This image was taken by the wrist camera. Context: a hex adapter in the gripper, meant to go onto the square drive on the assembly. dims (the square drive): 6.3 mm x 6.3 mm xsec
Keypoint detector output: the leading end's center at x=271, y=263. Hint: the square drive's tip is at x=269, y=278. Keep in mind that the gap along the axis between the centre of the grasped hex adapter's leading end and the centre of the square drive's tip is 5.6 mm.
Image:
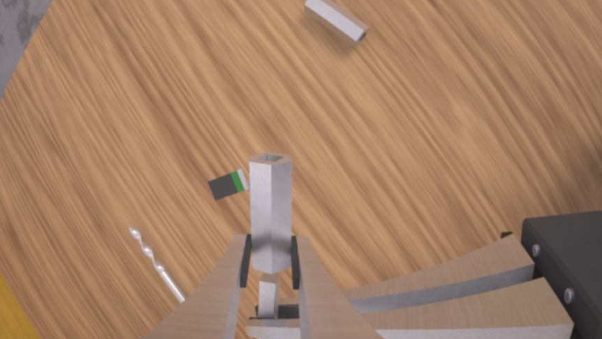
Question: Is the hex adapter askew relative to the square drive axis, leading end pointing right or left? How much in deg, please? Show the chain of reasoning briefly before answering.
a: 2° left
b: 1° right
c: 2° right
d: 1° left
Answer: Leading end at x=271, y=263
30 mm back along its center line: x=270, y=185
If it were straight, that would be at x=274, y=184
The difference has a component of 3.6 px left
At about 3.01 px/mm, that's 3.6 / 3.01 = 1.2 mm
Its back end leans asin(1.2 / 30) = 2° that way, so its leading end points right
Final answer: c
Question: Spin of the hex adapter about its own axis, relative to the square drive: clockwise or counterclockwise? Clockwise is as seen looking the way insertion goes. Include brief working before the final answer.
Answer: Across its leading end, its midline runs from x=253, y=258 to x=289, y=268
Matched to the square drive, that would run from x=252, y=260 to x=291, y=265
So it's rolled about 13° clockwise
Final answer: Clockwise
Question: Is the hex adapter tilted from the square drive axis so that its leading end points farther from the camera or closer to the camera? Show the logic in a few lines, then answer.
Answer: Leading end at x=271, y=263
30 mm back along its center line: x=270, y=185
If it were straight, that would be at x=274, y=184
The difference has a component of 1.2 px closer to the camera
At about 0.91 px/mm, that's 1.2 / 0.91 = 1.3 mm
Its back end leans asin(1.3 / 30) = 2° that way, so its leading end points farther from the camera
Final answer: Farther
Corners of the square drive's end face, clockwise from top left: x=263, y=272, x=280, y=275, x=275, y=283, x=258, y=280
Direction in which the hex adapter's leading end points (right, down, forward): [0.01, 0.96, 0.28]
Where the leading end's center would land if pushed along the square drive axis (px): x=270, y=276
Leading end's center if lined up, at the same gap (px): x=270, y=264
